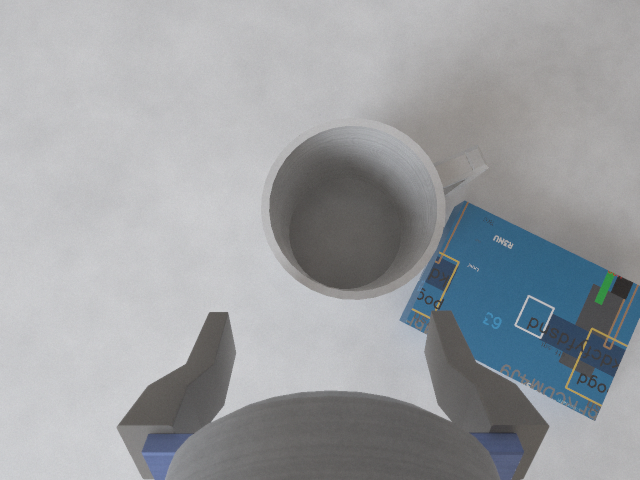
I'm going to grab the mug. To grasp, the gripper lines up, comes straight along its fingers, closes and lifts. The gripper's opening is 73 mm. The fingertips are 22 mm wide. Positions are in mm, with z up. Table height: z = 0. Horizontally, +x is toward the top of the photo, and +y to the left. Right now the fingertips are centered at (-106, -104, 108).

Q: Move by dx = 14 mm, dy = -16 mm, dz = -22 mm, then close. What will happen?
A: It slips out of the fingers as they lift.
